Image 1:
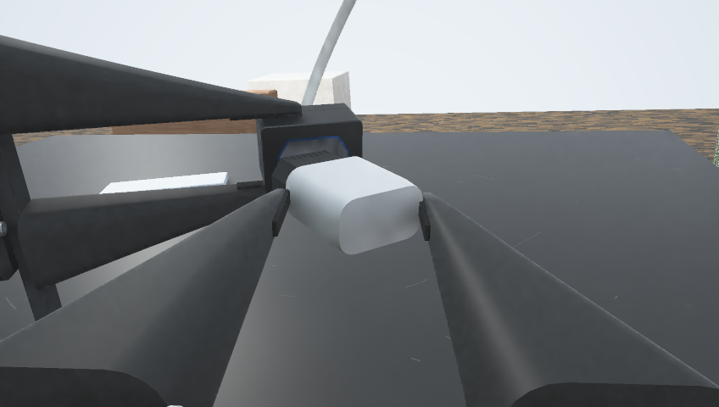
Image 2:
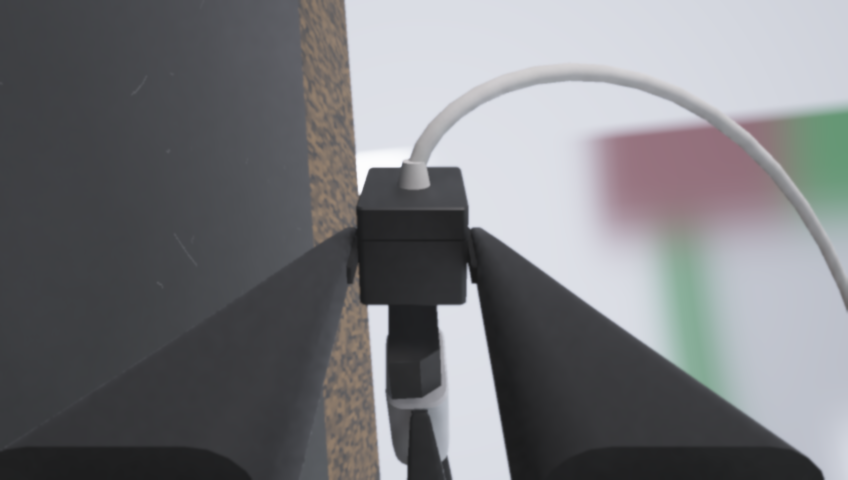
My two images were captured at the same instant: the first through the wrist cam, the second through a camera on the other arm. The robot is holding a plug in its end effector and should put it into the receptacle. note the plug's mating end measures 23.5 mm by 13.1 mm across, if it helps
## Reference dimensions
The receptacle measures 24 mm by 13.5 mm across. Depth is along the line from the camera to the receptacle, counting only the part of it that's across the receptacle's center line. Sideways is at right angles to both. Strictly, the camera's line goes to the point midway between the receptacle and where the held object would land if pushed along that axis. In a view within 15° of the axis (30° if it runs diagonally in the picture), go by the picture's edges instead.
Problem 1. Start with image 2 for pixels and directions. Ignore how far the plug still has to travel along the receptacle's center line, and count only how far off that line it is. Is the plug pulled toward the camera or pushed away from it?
pulled
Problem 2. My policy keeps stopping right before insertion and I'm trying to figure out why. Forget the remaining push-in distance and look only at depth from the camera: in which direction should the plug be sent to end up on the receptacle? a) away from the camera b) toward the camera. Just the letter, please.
a
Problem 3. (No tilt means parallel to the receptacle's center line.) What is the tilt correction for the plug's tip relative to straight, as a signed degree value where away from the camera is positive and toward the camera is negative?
+19°
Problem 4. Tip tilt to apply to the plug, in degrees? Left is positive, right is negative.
-3°
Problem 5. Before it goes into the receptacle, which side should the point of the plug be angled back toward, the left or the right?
It should be angled back toward the right.
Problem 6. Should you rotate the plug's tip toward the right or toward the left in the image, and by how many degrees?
Toward the right, 3°
